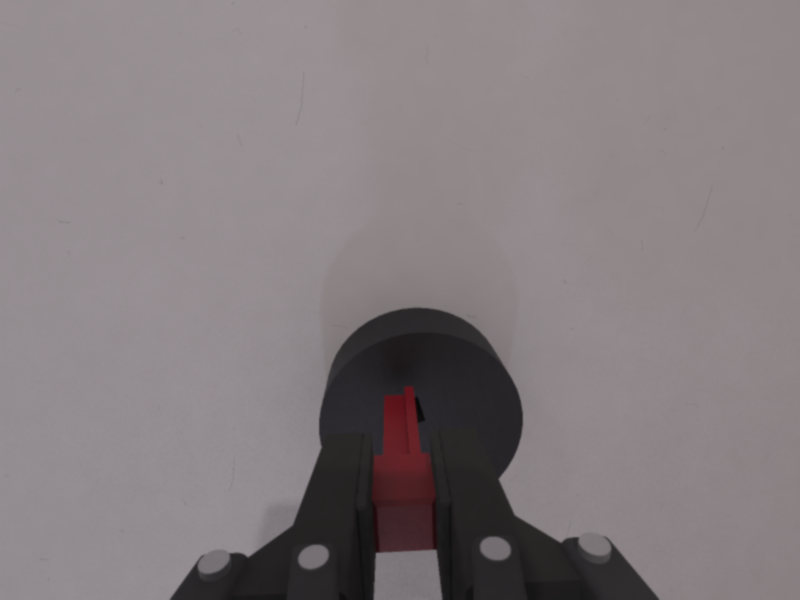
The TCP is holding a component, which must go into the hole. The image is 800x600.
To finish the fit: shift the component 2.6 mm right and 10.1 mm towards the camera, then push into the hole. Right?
Not yet. That move goes the wrong way. Turn the component 14 deg counterclockwise, as seen from its tail end. Shift the component 2.6 mm right and 10.1 mm away from the camera. Then push it straight in.
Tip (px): (399, 400)
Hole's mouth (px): (407, 412)
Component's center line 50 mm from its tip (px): (404, 502)
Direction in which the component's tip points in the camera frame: [-0.02, -0.26, 0.97]
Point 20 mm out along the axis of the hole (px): (411, 445)
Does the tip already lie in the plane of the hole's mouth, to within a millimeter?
No
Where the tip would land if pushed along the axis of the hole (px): (398, 387)
